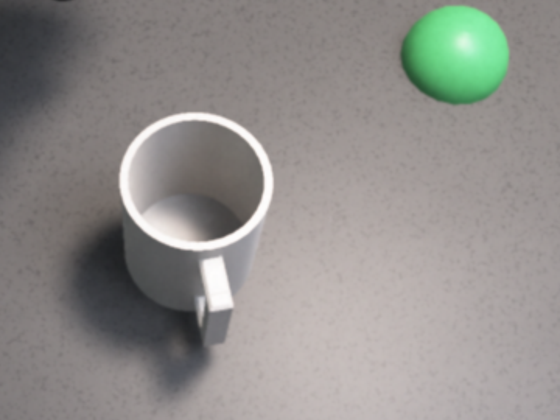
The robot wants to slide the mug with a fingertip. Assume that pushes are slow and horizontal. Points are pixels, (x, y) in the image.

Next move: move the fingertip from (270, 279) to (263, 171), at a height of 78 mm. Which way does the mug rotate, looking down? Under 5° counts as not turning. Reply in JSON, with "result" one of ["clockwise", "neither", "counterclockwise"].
{"result": "counterclockwise"}
